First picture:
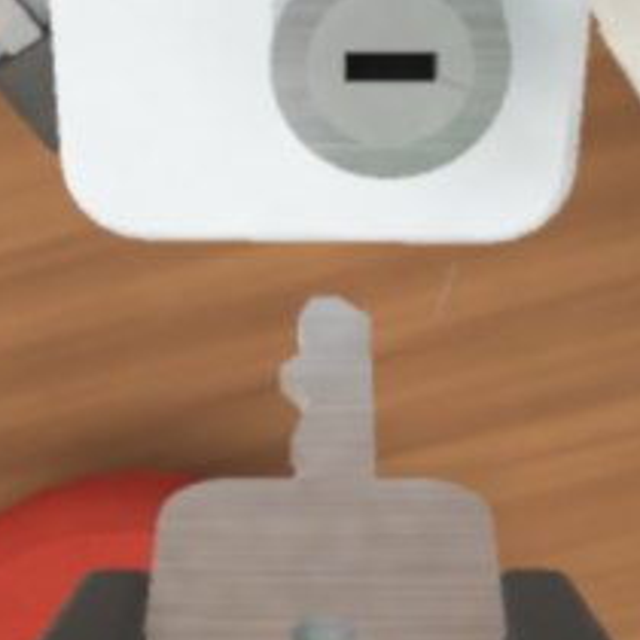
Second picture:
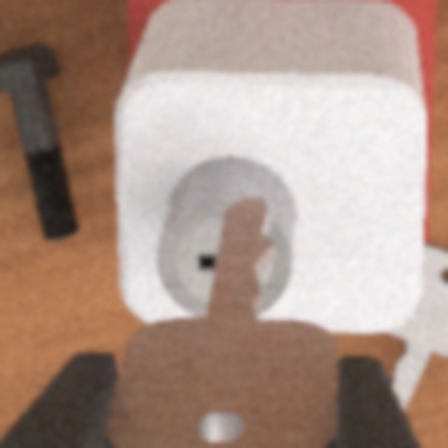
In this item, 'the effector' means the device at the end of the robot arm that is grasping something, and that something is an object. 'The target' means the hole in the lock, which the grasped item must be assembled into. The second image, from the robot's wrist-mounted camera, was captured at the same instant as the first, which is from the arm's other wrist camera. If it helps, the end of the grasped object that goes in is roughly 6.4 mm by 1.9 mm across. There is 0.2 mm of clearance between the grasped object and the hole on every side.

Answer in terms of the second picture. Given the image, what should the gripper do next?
Move the object 2.5 mm to the left and 14.9 mm away from the viewer. Then slide it straight in.
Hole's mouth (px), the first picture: [390, 66]
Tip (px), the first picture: [325, 308]
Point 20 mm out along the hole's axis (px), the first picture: [398, 183]
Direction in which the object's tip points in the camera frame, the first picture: [0.00, -0.61, 0.80]
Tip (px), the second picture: [254, 204]
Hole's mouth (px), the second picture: [224, 263]
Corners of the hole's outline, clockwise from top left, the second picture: [198, 254], [250, 255], [250, 271], [198, 270]
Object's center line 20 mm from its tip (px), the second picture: [240, 301]
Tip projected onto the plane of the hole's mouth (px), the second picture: [260, 162]
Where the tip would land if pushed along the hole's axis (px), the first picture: [325, 244]
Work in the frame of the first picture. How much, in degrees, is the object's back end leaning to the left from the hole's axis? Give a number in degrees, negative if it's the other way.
0
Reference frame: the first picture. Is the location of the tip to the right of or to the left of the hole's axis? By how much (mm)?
5.3 mm left
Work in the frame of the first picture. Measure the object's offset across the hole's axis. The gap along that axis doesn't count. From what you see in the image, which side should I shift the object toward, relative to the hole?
The right
